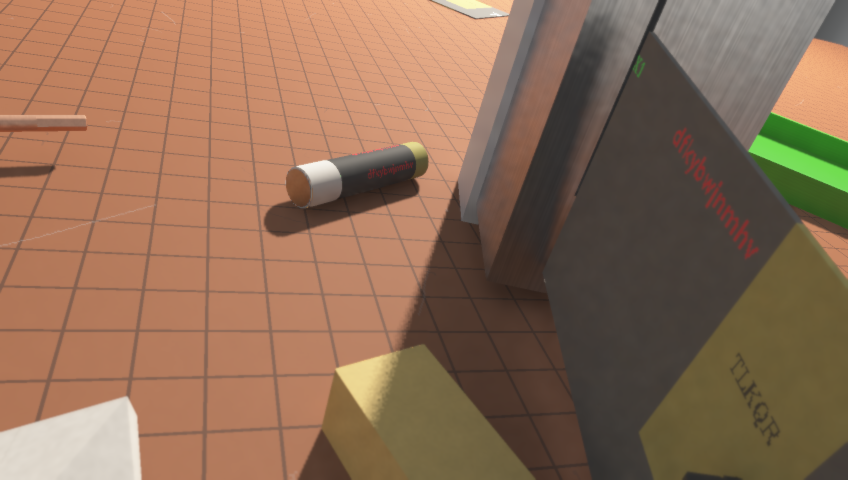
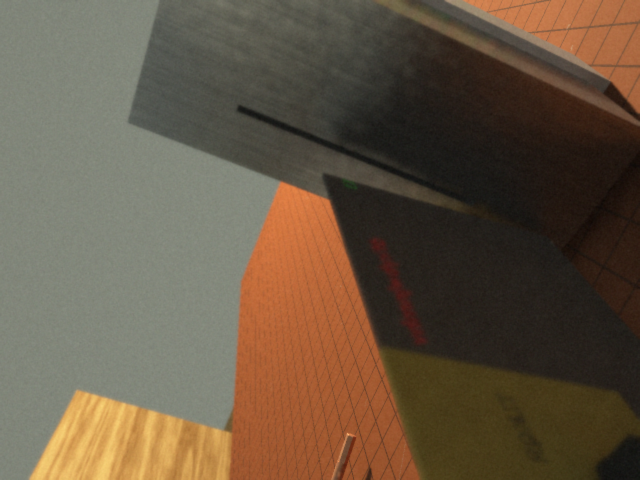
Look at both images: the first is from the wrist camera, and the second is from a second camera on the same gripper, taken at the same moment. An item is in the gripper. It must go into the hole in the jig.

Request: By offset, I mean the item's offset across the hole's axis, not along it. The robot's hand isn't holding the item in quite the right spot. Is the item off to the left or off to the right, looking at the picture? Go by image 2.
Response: It's off to the right.
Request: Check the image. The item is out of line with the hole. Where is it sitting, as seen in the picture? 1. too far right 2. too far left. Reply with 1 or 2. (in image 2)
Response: 1
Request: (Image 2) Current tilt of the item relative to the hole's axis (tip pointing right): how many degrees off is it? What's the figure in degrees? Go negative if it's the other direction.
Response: -8
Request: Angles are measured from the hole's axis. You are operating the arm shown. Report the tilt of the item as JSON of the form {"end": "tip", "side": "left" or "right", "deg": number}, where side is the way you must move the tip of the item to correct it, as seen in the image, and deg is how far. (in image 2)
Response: {"end": "tip", "side": "right", "deg": 8}
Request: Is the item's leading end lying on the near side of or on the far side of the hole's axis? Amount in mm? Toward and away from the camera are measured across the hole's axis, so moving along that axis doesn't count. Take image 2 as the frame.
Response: 14 mm to the far side
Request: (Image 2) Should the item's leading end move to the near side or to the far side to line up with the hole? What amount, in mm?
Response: 14 mm to the near side
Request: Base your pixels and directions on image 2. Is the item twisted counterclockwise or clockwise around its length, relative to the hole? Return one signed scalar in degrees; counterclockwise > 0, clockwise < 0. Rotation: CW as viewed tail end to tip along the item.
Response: 3
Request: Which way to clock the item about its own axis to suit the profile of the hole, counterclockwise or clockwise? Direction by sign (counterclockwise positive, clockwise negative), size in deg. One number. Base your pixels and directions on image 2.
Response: -3
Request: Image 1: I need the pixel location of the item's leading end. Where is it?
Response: (590, 169)
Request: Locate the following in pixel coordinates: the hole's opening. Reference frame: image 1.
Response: (633, 66)
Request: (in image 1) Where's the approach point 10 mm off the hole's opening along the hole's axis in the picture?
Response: (650, 84)
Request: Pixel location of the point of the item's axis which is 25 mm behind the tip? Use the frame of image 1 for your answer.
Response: (625, 256)
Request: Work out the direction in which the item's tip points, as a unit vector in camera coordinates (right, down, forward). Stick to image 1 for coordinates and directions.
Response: [-0.02, -0.65, 0.76]
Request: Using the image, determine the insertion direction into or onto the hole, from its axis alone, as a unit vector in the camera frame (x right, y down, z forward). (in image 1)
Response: [0.00, -0.54, 0.84]
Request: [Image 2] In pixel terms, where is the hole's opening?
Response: (361, 158)
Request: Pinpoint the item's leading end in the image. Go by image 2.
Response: (441, 208)
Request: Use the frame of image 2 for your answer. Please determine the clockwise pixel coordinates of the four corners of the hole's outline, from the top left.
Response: (242, 106), (472, 199), (469, 205), (240, 112)
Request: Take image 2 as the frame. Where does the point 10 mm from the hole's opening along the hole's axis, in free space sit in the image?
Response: (364, 179)
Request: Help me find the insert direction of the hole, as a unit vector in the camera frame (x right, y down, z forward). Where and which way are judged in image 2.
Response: [0.00, -0.54, 0.84]
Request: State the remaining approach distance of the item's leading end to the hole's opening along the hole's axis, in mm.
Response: 5 mm
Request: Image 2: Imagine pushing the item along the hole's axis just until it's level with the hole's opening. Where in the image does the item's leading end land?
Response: (437, 197)
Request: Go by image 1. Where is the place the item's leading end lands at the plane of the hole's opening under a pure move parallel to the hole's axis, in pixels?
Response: (584, 158)
